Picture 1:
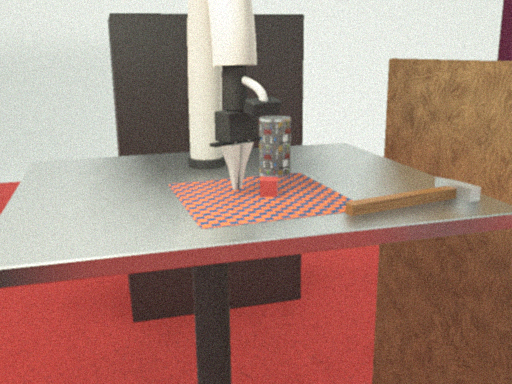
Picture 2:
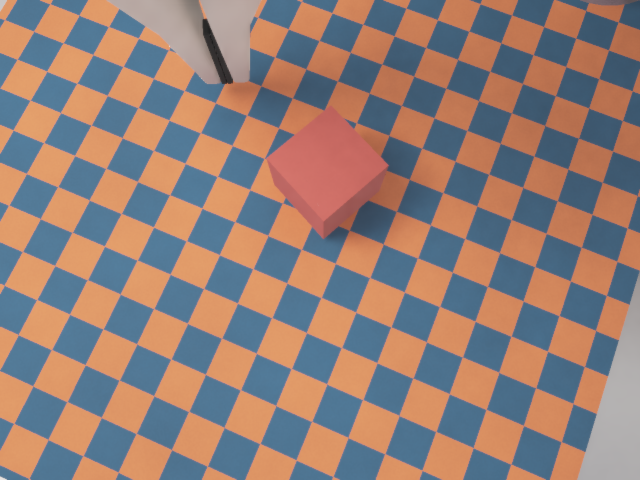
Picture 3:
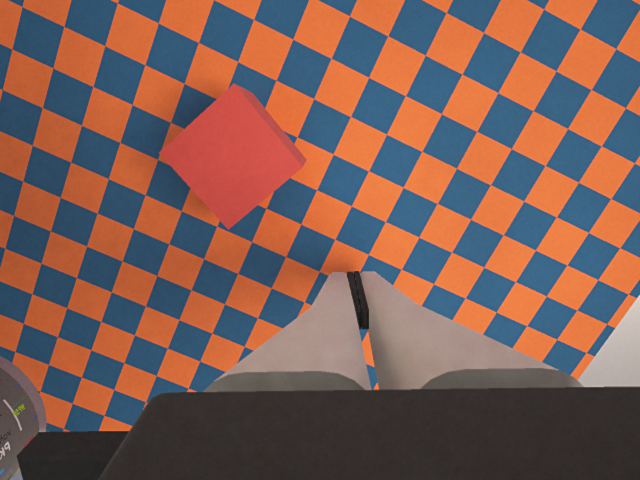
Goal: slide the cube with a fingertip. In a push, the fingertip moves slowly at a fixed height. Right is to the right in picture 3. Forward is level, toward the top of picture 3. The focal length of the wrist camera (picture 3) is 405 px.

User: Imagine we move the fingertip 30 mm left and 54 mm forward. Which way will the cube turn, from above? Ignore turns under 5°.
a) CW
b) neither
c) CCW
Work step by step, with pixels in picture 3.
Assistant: The push goes from (353, 278) to (267, 128).
In picture 3, it goes mostly up.
The center of mass is at (241, 156).
The push's line passes right of the center of mass.
Pushing up, right of the center of mass, turns it counterclockwise.
Answer: c

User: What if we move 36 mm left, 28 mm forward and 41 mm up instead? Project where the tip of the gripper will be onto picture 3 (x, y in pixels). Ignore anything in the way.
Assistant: (227, 233)

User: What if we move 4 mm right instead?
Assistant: (363, 278)
